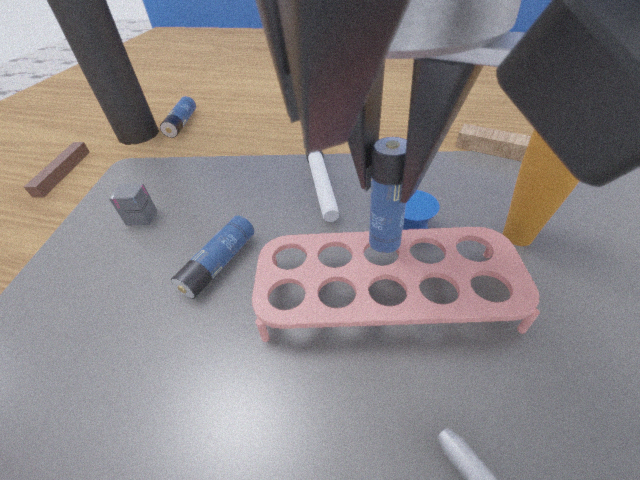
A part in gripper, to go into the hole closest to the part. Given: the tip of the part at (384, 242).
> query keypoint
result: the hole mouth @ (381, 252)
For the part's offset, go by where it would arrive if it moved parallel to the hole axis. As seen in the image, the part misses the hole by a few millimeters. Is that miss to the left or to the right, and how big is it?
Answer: To the right, 2 mm

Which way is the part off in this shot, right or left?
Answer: It's off to the right.

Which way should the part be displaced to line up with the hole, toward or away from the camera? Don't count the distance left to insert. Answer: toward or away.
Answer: toward

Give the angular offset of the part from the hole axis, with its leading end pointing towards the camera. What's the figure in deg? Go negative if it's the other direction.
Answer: 2

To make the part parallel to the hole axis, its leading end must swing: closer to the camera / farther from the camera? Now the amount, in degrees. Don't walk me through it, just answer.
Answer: Farther, 2°
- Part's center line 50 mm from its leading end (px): (390, 178)
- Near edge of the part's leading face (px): (383, 253)
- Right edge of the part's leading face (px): (400, 243)
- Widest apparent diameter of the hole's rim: 36 px
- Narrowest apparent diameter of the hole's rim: 26 px
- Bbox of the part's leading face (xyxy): [368, 231, 400, 253]
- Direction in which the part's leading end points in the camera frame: [0.07, 0.73, 0.68]
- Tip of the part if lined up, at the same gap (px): (381, 246)
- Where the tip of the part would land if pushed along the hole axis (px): (384, 247)
